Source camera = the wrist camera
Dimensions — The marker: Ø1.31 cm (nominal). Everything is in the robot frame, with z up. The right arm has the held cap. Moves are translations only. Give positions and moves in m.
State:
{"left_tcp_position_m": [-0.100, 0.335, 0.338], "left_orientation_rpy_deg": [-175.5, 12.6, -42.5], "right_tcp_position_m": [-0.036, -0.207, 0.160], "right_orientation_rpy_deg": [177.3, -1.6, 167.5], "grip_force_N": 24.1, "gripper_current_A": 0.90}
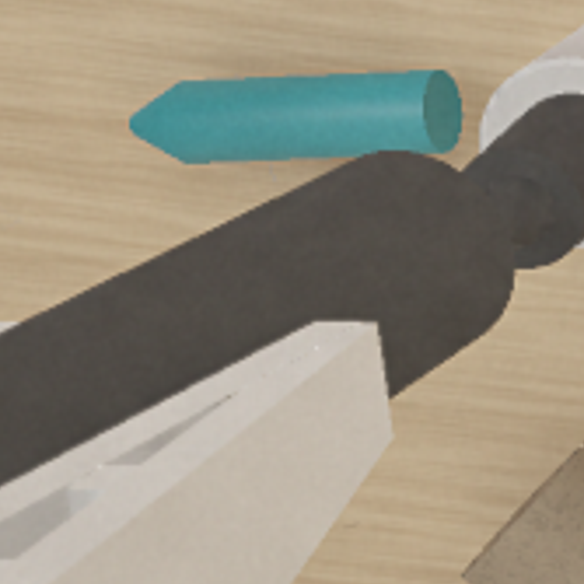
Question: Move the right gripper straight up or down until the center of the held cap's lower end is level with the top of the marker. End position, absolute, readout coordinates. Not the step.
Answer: [-0.036, -0.207, 0.145]
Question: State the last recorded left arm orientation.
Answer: [-175.5, 12.6, -42.5]
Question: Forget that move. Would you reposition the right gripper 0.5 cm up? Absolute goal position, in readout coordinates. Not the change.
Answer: [-0.036, -0.207, 0.165]
